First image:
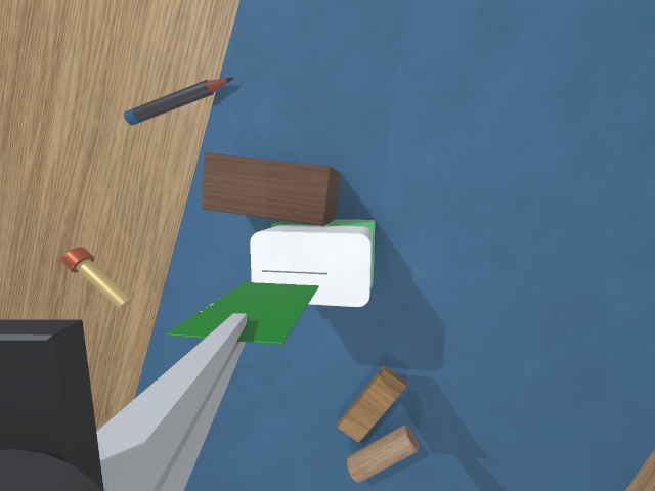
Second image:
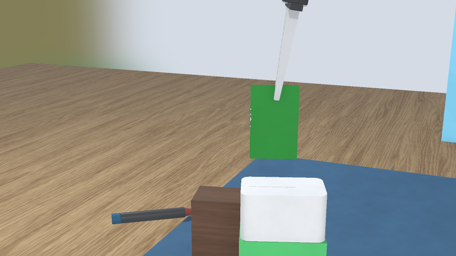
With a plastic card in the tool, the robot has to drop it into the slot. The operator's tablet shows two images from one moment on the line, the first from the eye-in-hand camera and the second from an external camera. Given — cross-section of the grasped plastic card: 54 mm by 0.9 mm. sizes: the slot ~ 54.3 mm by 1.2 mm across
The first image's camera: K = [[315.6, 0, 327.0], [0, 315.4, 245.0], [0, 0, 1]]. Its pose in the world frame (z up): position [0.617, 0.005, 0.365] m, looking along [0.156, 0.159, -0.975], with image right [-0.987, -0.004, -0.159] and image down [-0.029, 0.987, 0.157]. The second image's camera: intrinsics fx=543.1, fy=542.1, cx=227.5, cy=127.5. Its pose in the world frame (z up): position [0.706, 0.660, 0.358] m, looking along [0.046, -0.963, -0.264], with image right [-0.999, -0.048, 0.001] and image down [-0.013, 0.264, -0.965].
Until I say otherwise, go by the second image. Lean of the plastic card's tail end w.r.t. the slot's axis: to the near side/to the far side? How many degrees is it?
0 deg

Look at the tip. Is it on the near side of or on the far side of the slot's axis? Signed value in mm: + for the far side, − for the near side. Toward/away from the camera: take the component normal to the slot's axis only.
0
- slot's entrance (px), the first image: (294, 272)
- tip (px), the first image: (281, 284)
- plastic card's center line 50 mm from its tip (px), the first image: (254, 309)
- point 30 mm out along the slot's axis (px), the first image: (283, 282)
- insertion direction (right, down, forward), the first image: [0.16, -0.16, 0.97]
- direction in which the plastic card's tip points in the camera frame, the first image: [0.16, -0.16, 0.98]
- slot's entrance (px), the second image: (272, 186)
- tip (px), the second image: (273, 158)
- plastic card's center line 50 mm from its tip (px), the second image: (274, 116)
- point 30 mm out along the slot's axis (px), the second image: (273, 162)
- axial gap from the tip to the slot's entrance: 34 mm
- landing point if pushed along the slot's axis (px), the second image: (272, 186)
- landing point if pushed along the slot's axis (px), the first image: (294, 272)

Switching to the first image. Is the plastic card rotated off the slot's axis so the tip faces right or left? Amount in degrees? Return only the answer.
0 deg

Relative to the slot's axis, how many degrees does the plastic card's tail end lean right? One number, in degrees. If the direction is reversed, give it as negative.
0
